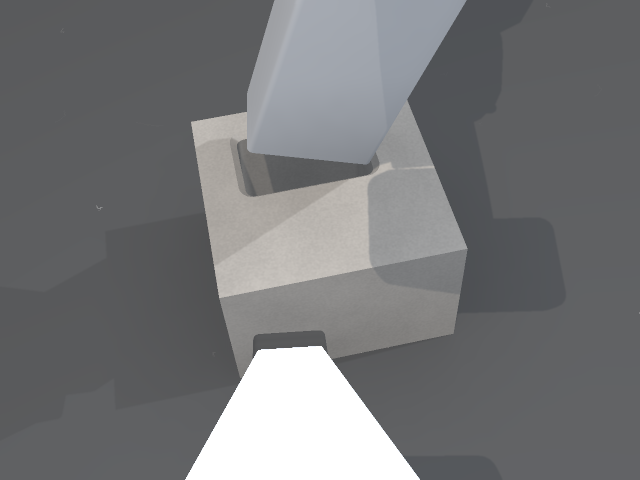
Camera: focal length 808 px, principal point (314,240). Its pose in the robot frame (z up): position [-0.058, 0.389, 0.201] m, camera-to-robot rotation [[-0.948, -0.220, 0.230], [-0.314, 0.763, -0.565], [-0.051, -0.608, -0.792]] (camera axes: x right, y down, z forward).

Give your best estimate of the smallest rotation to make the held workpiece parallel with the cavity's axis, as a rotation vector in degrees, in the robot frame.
[6, 20, 0]

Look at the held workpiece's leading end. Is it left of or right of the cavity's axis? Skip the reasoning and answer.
Right

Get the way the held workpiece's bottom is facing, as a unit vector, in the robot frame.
[0.34, -0.10, -0.94]

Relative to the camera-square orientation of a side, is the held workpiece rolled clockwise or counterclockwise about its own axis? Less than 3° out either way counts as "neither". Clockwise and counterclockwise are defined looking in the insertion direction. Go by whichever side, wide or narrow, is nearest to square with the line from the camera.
Counterclockwise

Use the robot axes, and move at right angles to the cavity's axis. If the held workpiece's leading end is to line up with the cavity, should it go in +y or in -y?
+y

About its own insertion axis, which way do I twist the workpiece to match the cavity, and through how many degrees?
Counterclockwise, through 9 degrees.

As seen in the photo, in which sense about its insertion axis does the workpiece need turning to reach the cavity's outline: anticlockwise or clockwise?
anticlockwise

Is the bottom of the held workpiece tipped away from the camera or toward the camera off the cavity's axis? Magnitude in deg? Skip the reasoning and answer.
13° away

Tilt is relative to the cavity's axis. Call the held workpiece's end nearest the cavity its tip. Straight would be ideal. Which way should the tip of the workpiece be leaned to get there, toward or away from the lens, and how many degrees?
Toward the lens, 13°

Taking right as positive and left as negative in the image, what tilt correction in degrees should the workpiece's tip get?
16°

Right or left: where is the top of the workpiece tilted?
right

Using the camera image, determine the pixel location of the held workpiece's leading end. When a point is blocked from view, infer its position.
(308,127)

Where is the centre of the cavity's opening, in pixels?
(303,152)

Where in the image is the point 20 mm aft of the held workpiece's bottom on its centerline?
(327,83)

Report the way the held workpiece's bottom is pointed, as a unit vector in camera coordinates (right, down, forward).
[-0.24, 0.42, 0.87]

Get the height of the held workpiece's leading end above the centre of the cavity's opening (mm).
8.9

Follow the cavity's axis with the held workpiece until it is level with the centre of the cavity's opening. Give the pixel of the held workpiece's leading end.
(310,151)
